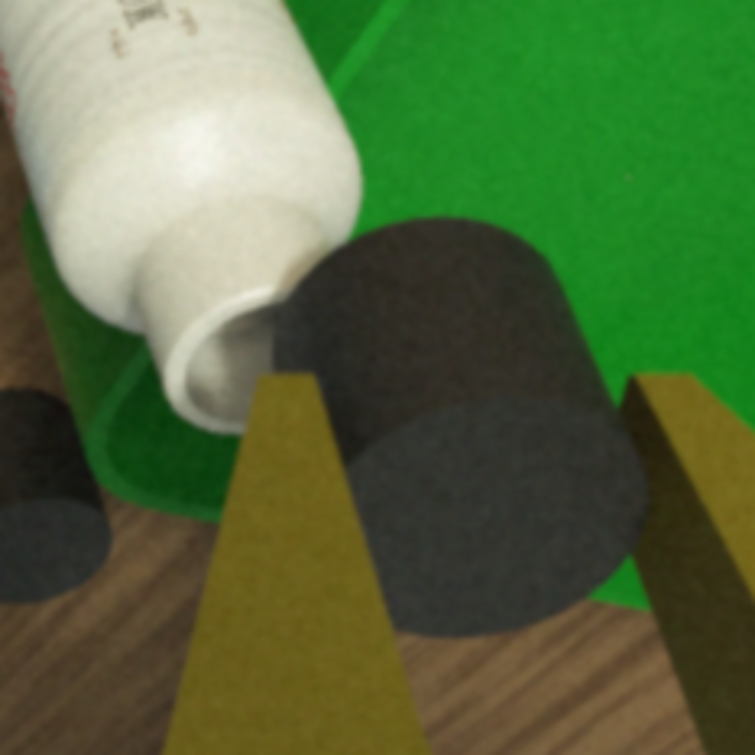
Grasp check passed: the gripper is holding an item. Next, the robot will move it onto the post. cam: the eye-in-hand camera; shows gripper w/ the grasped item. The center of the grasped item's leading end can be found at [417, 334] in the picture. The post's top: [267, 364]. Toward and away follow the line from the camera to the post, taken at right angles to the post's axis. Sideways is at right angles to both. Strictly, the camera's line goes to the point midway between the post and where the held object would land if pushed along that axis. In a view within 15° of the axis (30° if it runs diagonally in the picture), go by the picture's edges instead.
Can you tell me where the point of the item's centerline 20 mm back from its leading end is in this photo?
[471, 492]
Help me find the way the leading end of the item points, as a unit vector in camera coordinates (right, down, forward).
[0.00, -0.61, 0.79]
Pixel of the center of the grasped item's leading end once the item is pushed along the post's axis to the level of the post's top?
[390, 279]
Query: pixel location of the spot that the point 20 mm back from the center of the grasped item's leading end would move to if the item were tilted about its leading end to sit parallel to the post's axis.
[504, 512]
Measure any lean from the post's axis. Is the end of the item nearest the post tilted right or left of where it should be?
right
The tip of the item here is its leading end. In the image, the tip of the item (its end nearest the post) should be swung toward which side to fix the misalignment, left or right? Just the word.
left
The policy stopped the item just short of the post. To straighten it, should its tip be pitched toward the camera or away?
Its tip should be pitched toward the camera.
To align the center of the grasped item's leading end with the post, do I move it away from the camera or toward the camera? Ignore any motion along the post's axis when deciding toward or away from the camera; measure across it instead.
Away
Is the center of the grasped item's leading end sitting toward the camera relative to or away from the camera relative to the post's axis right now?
Toward
